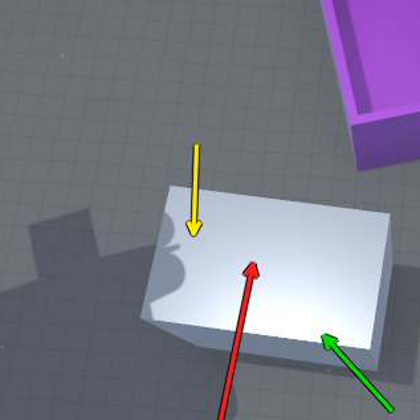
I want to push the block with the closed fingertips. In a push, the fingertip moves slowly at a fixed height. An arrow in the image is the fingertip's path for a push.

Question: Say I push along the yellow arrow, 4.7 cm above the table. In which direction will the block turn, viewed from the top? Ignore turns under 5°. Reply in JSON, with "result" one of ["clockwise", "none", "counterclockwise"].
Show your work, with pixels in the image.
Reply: The push goes from [196, 145] to [193, 233].
In the image, it goes mostly down.
The center of mass is at [283, 287]. Projected to the push's height, it's at [277, 278].
The push's line passes left of the center of mass.
Pushing down, left of the center of mass, turns it counterclockwise.
Answer: {"result": "counterclockwise"}
